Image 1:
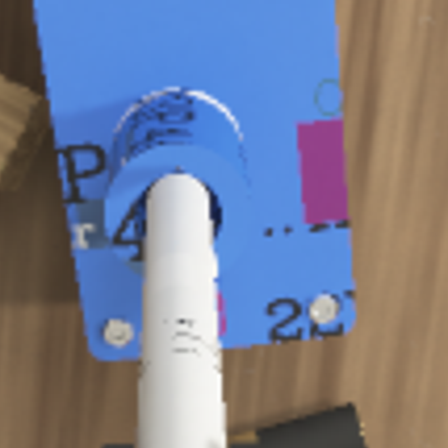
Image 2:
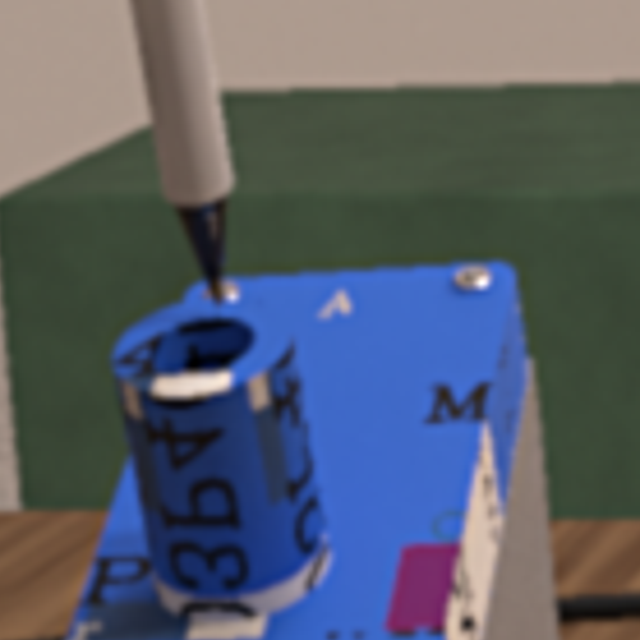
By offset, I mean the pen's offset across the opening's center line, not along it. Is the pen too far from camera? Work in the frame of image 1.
No
